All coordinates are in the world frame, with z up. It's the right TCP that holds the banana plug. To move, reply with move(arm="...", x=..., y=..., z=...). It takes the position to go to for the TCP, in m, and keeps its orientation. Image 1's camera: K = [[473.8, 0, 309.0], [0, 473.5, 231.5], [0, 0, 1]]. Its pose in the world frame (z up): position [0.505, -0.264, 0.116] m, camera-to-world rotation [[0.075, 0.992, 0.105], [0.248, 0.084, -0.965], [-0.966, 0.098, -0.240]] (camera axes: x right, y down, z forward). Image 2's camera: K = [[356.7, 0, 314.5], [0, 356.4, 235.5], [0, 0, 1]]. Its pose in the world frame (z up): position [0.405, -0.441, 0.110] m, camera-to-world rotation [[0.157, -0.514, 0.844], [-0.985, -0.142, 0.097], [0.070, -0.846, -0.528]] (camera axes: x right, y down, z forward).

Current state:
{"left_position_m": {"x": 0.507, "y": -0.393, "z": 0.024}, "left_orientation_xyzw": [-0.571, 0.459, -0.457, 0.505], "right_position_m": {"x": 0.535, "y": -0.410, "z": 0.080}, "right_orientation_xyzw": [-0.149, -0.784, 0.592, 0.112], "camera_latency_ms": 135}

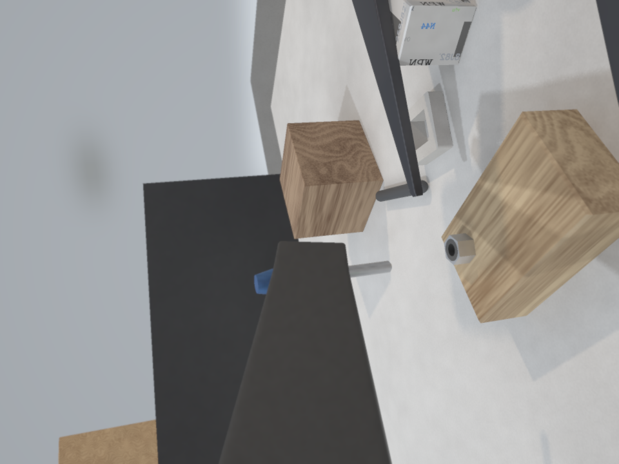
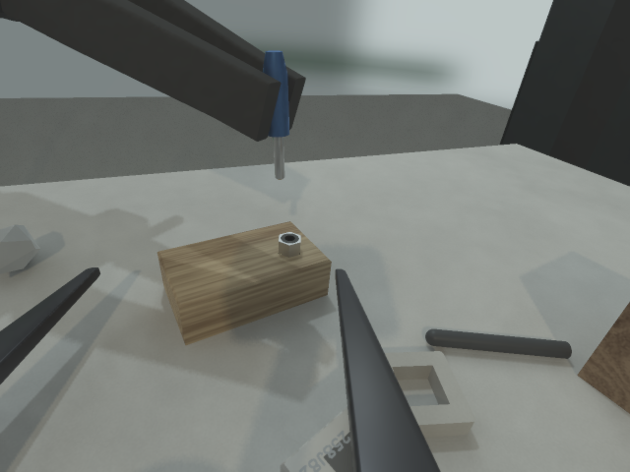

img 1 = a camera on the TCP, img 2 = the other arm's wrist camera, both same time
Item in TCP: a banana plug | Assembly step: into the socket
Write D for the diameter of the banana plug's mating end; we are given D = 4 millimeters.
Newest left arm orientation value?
[-0.571, 0.459, -0.457, 0.505]
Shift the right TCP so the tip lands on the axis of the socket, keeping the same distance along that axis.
move(arm="right", x=0.533, y=-0.415, z=0.080)
